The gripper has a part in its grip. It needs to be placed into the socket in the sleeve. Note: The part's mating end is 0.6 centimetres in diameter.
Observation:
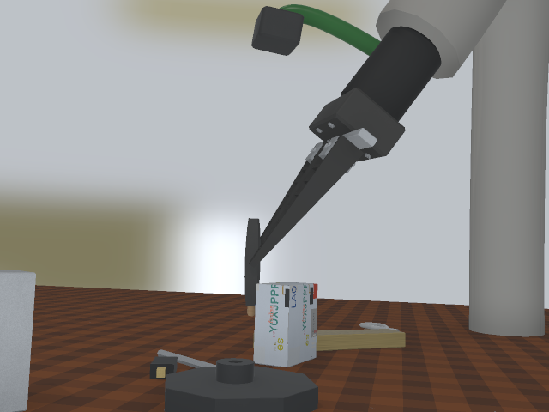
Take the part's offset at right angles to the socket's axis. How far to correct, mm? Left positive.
8.5 mm
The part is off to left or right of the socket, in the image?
Right
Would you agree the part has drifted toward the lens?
No
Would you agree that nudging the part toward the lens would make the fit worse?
No
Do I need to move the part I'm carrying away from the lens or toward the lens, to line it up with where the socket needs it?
I need to move it toward the lens.
